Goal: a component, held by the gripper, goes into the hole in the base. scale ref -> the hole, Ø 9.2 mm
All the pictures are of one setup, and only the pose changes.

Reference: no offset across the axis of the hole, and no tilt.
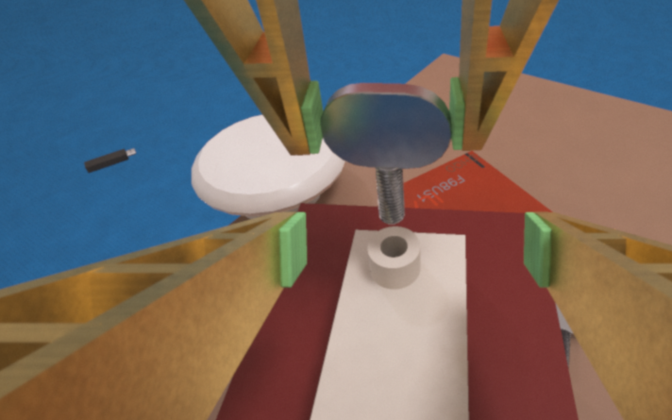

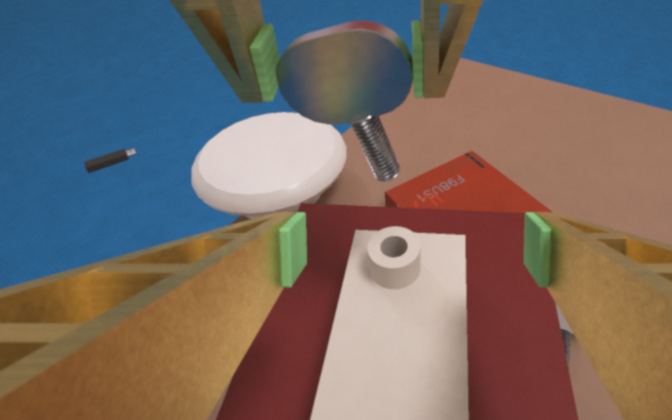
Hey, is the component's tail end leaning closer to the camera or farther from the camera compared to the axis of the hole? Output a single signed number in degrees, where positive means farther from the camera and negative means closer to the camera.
1.8
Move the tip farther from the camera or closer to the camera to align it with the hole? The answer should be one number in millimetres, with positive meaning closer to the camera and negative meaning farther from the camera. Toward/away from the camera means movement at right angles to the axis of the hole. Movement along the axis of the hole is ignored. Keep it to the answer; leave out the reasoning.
2
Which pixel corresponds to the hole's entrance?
(394, 246)
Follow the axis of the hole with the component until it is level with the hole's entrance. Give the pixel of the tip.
(392, 241)
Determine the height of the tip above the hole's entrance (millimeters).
30 mm

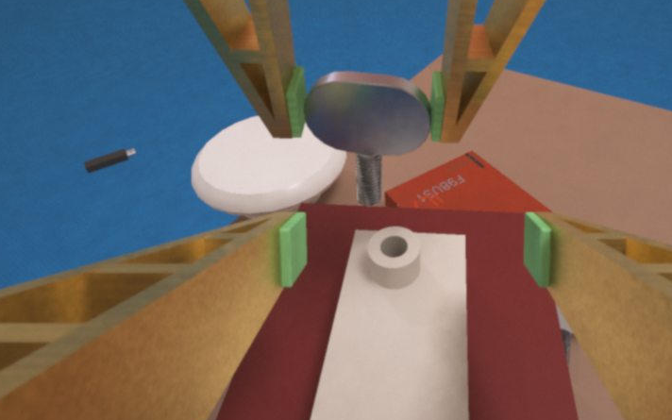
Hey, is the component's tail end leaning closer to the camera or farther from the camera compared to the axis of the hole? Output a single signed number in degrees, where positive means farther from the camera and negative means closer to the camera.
-4.2
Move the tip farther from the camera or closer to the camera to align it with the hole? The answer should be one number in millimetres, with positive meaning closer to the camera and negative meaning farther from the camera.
8
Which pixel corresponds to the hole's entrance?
(394, 246)
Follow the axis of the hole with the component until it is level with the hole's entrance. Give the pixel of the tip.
(372, 230)
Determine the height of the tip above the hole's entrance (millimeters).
15 mm

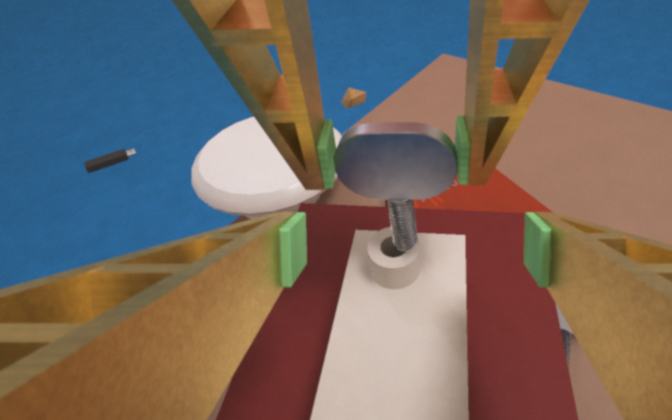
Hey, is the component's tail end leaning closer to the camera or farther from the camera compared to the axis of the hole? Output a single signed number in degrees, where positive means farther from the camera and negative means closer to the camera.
0.8
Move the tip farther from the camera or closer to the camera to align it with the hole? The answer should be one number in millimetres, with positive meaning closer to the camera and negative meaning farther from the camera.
-1
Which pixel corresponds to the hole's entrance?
(394, 246)
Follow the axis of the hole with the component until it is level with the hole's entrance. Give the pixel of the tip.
(405, 247)
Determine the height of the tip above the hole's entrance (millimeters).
3 mm

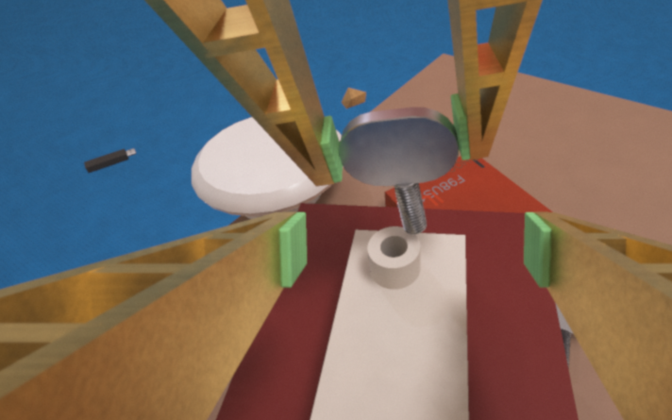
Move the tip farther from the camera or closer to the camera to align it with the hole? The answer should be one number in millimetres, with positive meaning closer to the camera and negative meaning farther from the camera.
5
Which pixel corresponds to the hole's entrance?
(394, 246)
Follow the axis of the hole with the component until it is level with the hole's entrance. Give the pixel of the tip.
(415, 234)
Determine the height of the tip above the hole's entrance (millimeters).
4 mm

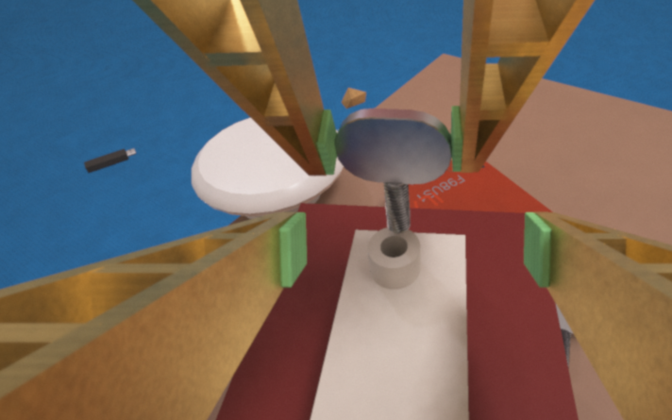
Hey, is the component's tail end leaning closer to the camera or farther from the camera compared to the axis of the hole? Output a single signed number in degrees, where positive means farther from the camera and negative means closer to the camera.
0.2
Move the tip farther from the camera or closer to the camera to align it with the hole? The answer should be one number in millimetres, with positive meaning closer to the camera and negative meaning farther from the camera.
7
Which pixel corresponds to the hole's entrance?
(394, 246)
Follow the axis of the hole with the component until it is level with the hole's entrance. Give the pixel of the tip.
(399, 229)
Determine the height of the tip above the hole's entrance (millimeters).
2 mm

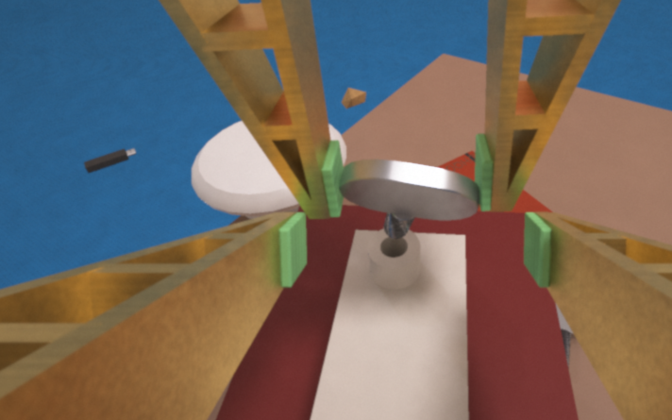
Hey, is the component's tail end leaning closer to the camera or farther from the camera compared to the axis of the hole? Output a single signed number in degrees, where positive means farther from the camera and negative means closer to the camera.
-27.9
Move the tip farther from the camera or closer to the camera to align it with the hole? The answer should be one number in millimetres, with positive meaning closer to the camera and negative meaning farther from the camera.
-1
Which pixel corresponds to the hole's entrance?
(394, 246)
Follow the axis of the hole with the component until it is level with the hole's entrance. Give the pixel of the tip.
(397, 248)
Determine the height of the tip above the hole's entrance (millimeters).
10 mm
